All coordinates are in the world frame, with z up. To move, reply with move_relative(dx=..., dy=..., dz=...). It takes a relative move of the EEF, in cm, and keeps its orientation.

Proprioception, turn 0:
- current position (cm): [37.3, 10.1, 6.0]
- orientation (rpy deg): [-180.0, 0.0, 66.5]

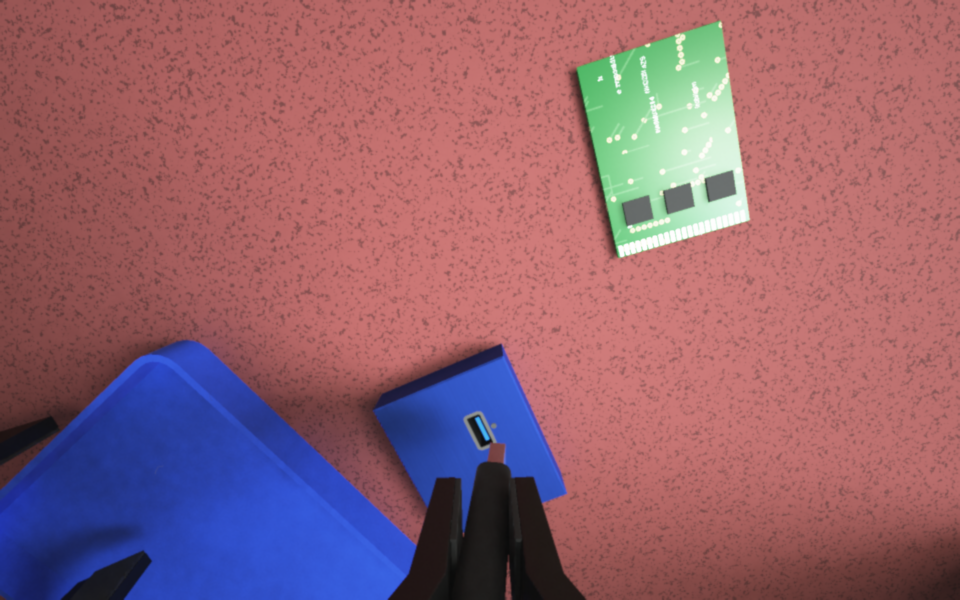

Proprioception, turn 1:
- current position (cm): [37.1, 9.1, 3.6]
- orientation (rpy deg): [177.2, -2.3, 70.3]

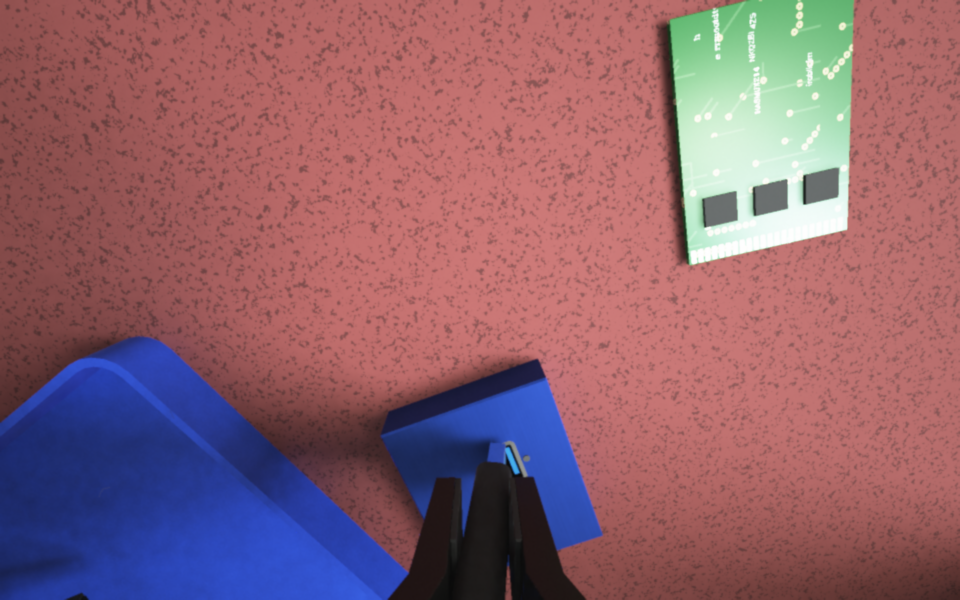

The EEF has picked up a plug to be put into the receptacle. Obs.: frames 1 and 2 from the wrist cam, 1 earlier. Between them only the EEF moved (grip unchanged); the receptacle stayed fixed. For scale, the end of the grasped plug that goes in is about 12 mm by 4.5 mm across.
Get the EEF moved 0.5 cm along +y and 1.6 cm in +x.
move_relative(dx=1.6, dy=0.5, dz=0.0)

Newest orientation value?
[177.2, -2.3, 70.3]
